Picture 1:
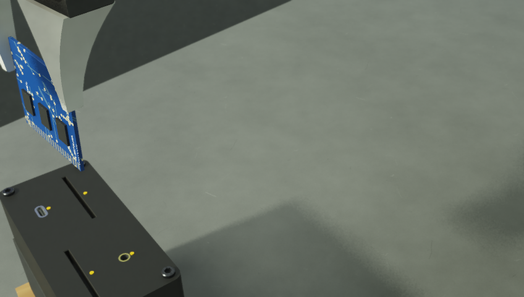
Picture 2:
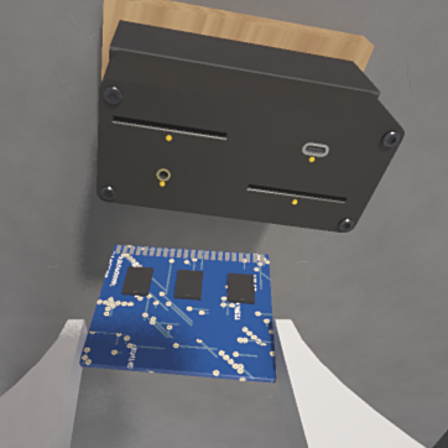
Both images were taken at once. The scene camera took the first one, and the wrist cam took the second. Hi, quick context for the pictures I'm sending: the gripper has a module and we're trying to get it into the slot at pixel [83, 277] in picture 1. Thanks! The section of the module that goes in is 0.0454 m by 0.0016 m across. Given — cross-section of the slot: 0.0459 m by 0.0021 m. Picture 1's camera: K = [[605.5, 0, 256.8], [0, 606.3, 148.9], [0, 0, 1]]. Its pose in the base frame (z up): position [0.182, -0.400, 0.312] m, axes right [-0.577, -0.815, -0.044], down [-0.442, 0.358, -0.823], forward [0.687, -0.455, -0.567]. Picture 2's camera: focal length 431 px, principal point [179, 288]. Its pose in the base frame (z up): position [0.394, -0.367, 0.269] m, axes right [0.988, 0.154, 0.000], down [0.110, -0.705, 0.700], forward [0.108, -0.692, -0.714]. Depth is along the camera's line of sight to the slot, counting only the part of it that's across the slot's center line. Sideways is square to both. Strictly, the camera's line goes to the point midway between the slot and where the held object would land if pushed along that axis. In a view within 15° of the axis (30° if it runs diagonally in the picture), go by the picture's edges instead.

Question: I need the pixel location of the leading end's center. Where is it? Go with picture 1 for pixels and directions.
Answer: [54, 145]

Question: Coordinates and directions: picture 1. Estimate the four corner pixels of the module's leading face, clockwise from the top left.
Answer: [27, 123], [30, 121], [84, 169], [80, 171]

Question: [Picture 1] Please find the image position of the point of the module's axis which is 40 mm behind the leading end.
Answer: [38, 63]

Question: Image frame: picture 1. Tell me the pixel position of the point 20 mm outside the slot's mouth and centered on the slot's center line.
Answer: [74, 246]

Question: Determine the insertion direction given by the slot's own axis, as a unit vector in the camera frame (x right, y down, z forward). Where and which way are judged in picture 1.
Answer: [0.04, 0.82, 0.57]

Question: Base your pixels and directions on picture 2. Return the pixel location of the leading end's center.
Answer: [191, 251]

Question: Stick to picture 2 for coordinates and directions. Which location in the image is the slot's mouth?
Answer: [170, 127]

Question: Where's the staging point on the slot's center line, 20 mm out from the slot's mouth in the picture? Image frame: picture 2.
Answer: [169, 151]

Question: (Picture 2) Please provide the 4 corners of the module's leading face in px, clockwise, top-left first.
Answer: [116, 244], [267, 254], [266, 258], [117, 248]

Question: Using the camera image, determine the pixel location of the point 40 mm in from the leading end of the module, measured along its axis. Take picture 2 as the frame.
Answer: [177, 364]

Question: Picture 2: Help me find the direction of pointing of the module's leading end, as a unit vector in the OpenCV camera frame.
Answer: [0.10, -0.72, 0.69]

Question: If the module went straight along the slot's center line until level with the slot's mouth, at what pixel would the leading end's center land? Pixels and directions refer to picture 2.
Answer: [187, 143]

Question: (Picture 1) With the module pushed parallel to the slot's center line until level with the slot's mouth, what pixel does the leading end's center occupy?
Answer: [87, 262]

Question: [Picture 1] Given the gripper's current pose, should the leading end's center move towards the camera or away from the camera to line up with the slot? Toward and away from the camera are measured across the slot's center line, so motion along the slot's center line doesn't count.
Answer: Towards

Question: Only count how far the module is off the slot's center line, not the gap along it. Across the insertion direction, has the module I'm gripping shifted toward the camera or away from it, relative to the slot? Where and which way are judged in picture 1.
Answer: It has shifted away from the camera.

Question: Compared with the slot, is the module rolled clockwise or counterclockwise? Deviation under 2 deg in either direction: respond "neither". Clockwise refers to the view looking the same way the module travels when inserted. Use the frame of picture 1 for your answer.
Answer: Counterclockwise

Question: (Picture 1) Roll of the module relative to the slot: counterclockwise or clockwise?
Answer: Counterclockwise

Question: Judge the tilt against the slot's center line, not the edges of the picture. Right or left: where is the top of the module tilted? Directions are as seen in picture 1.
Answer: right

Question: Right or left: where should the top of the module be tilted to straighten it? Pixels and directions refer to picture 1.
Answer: left

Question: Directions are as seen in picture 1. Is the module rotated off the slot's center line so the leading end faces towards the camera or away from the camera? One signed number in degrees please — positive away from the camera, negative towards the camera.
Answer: 5
